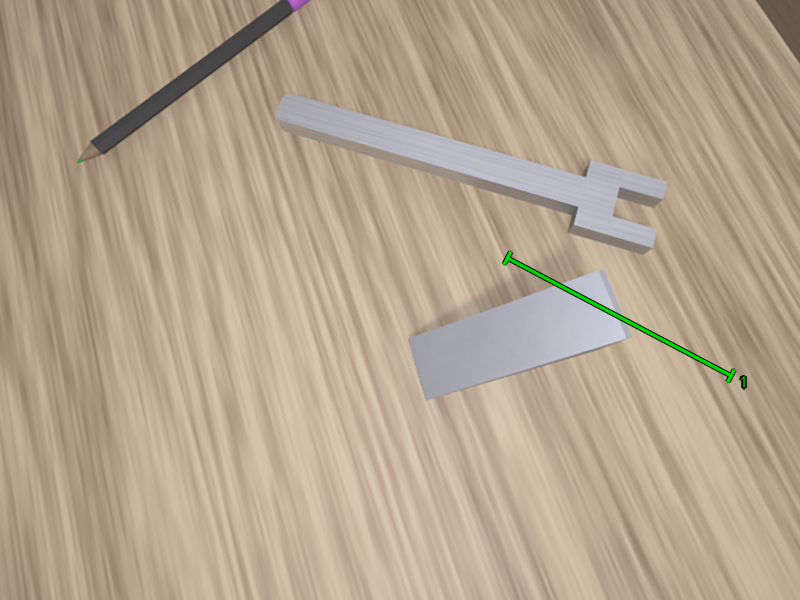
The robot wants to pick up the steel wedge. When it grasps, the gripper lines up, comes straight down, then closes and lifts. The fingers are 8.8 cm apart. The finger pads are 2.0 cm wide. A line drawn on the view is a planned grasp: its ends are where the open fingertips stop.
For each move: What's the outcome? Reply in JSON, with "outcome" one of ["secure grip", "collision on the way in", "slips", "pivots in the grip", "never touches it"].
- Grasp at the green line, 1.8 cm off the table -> {"outcome": "slips"}
